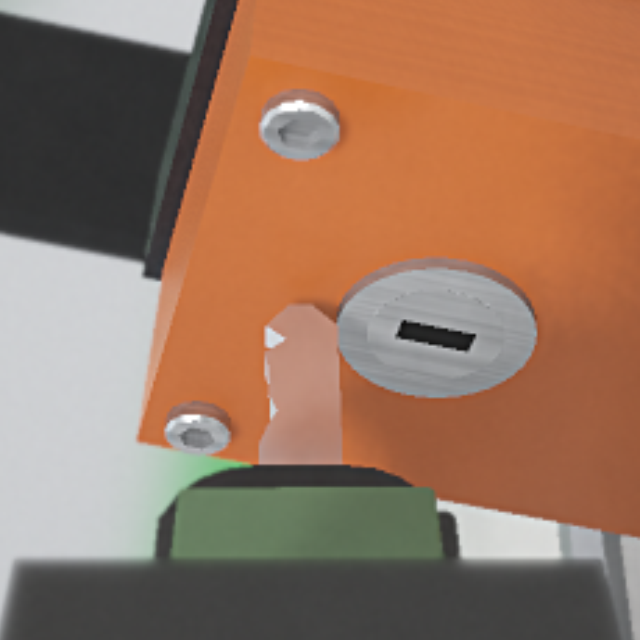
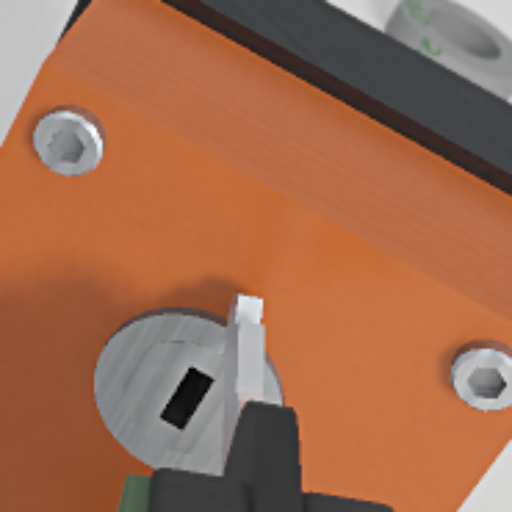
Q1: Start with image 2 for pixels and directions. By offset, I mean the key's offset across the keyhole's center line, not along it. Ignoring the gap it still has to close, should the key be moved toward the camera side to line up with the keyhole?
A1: No

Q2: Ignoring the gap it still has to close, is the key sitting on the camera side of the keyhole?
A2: Yes

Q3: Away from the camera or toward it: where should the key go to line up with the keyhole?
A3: Away from it

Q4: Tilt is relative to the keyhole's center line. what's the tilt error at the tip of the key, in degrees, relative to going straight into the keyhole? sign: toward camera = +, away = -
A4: +1.9°

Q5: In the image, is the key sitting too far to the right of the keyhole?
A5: Yes

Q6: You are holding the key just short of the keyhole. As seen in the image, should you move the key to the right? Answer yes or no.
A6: No

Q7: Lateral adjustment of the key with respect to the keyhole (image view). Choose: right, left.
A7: Left

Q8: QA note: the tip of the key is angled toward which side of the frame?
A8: Left

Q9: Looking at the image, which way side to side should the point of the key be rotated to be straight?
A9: Right

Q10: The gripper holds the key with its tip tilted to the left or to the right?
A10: The tip is tilted to the left.

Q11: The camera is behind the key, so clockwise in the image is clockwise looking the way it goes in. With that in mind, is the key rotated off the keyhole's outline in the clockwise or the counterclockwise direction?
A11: It's rotated off in the counterclockwise direction.
